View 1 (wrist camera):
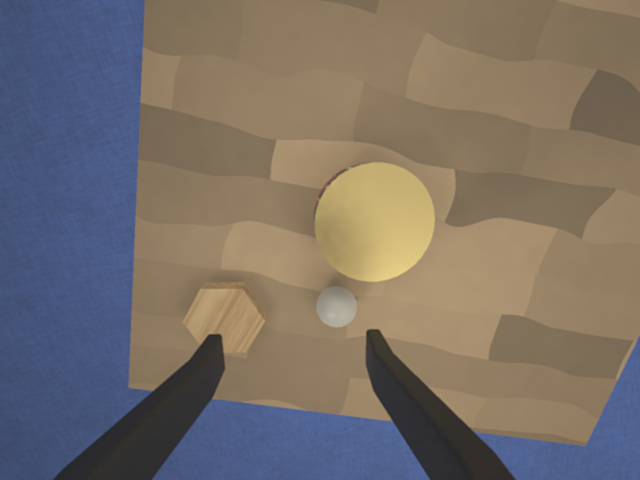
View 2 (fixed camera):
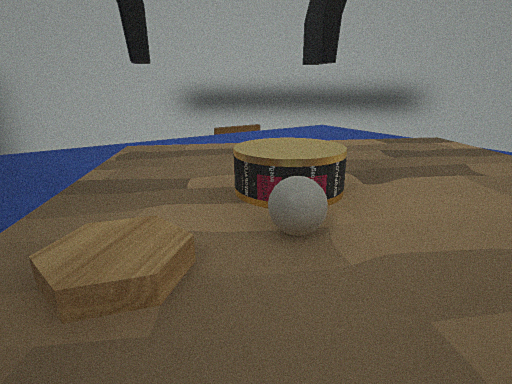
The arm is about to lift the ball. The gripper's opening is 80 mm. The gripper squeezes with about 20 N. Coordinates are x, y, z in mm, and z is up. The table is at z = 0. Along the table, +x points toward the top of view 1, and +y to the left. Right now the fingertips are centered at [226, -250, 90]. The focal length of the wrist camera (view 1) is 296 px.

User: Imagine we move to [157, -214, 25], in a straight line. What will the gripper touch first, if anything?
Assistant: Nothing

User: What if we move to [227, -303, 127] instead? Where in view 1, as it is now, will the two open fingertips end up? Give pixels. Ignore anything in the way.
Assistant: [321, 397] and [497, 391]

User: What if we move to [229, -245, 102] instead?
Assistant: [207, 360] and [360, 355]
